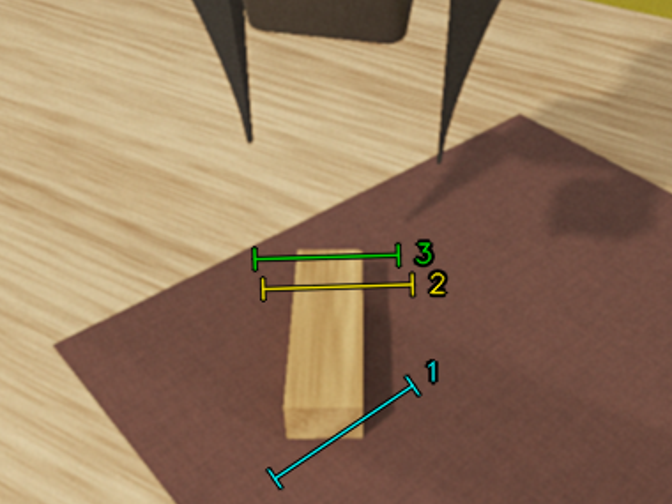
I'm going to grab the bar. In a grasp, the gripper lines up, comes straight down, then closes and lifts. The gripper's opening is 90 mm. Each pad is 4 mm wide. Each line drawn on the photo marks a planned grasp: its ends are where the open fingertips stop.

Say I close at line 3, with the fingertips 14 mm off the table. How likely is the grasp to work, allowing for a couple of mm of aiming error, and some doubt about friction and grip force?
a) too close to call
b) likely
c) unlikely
c
